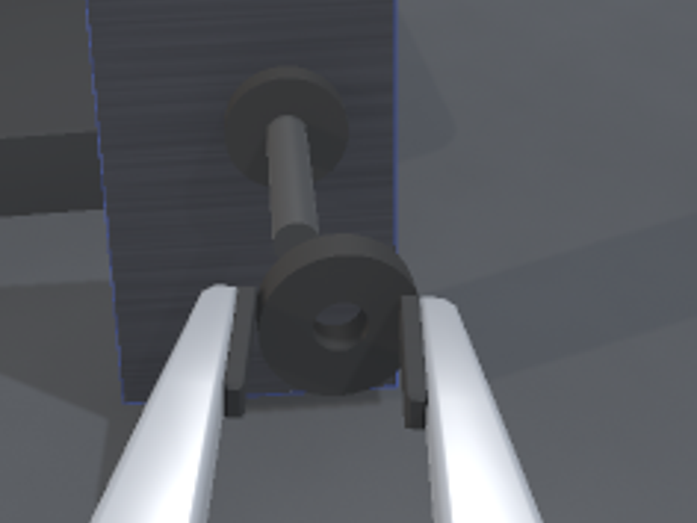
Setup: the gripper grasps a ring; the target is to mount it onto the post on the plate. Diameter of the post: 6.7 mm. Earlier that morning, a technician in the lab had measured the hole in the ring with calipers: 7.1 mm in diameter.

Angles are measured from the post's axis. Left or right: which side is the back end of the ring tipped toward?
Right
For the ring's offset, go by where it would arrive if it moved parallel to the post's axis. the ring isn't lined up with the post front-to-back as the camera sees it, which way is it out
back, away from the camera
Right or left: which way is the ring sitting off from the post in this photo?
right
